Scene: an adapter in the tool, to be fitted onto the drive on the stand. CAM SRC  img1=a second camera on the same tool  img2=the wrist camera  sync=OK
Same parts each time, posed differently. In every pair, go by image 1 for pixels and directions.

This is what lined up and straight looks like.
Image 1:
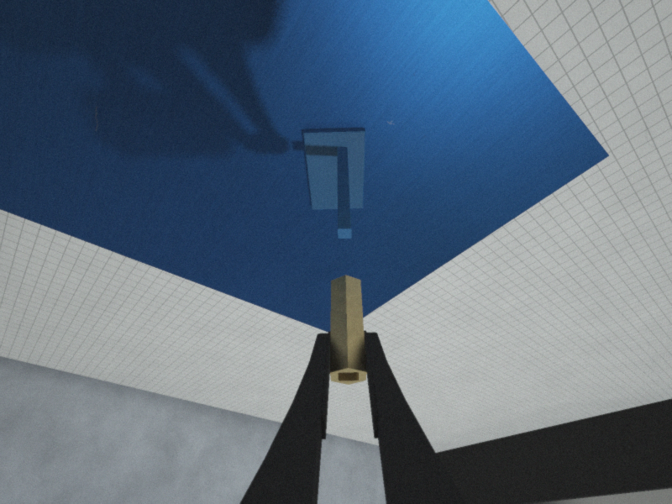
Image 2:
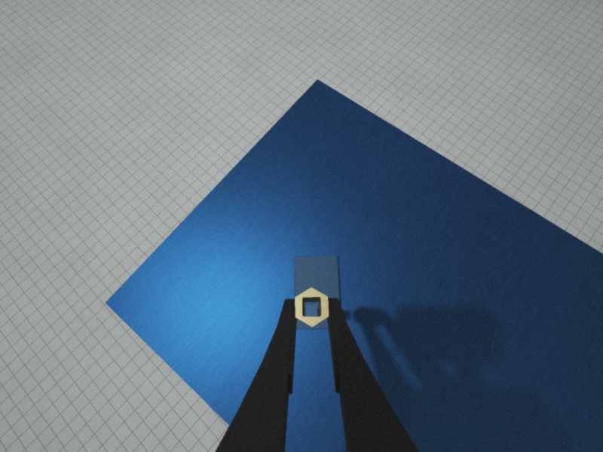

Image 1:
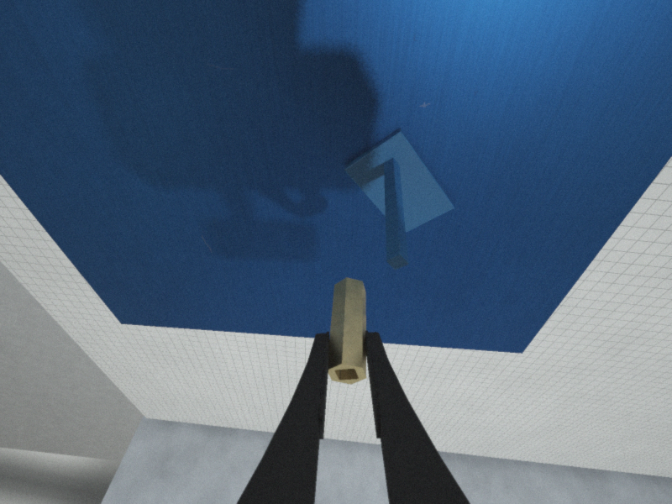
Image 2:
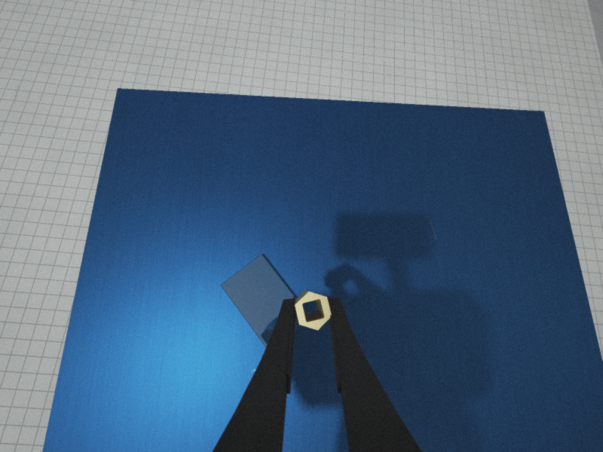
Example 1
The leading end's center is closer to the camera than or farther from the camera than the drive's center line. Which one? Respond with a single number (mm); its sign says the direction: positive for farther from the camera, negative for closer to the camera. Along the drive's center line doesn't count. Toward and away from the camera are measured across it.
13.4
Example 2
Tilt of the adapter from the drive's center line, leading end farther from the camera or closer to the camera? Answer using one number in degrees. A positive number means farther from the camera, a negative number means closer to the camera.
3
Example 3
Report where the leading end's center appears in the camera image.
[350, 288]
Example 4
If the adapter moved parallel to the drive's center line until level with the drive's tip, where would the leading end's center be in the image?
[350, 283]

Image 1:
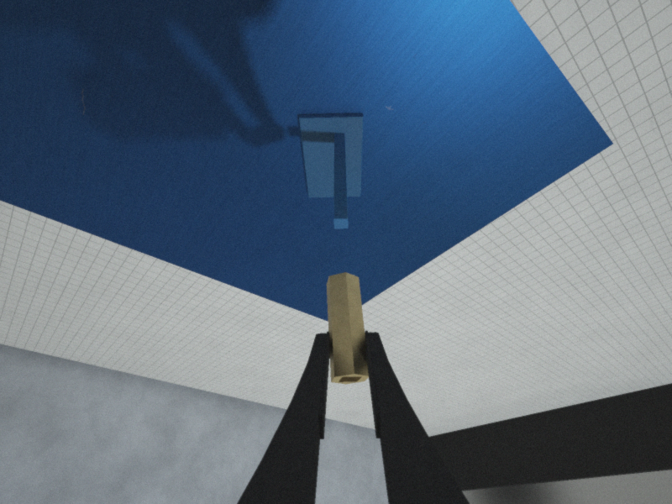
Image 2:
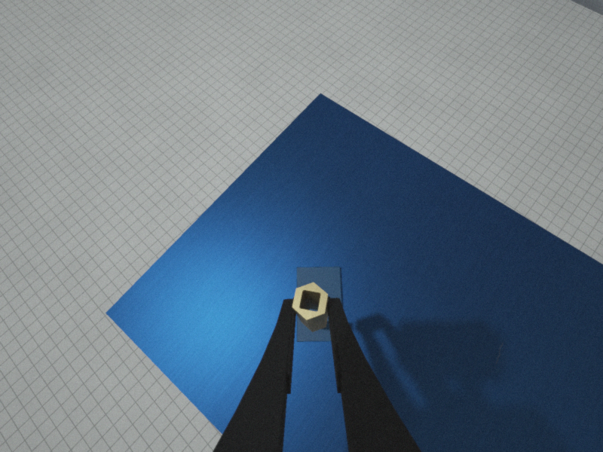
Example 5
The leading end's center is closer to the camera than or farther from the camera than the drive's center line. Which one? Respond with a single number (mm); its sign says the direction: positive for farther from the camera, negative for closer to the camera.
1.2
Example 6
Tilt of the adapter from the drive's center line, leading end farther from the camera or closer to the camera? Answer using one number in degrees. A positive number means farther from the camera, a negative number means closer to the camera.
-6
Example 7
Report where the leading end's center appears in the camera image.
[342, 280]
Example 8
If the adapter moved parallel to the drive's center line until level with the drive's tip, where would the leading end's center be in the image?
[341, 225]

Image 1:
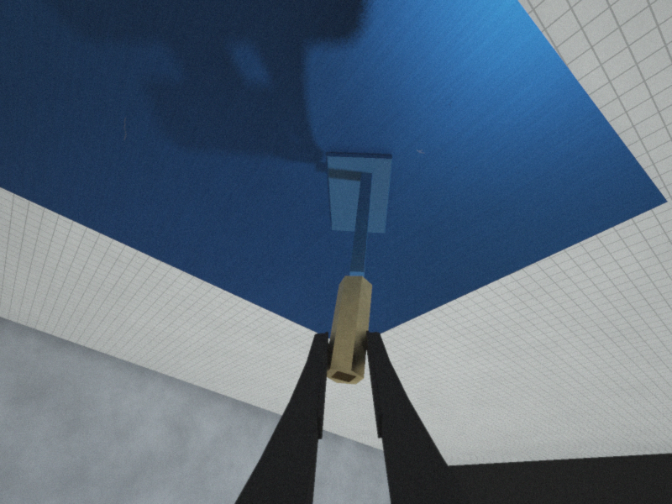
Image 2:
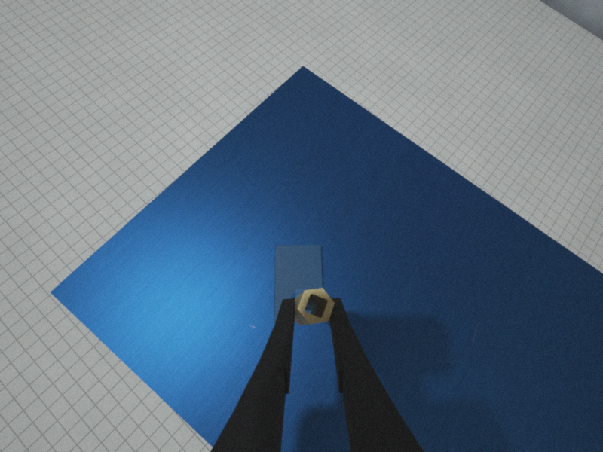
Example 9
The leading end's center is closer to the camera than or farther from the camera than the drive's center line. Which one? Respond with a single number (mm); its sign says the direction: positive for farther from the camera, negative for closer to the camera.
-8.2
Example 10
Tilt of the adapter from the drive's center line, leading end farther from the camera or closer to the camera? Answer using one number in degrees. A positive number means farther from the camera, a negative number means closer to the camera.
0
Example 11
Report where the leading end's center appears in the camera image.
[355, 284]
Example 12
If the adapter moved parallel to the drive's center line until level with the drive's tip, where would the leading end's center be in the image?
[357, 264]

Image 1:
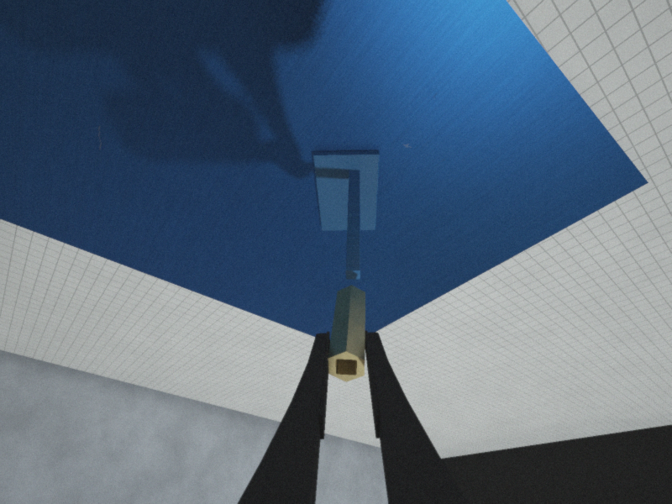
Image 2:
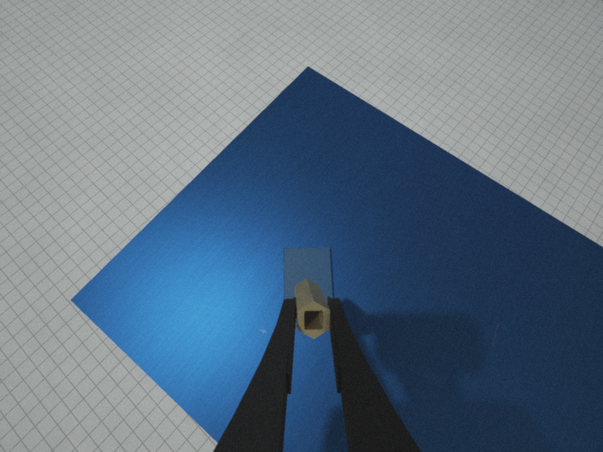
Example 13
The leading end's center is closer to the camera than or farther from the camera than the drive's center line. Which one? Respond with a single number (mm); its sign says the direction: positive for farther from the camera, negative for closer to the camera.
3.0
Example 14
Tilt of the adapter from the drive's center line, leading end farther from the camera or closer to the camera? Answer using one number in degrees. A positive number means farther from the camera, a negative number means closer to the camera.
21
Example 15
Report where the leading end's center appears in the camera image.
[351, 298]
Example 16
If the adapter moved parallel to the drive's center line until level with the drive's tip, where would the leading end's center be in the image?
[351, 278]
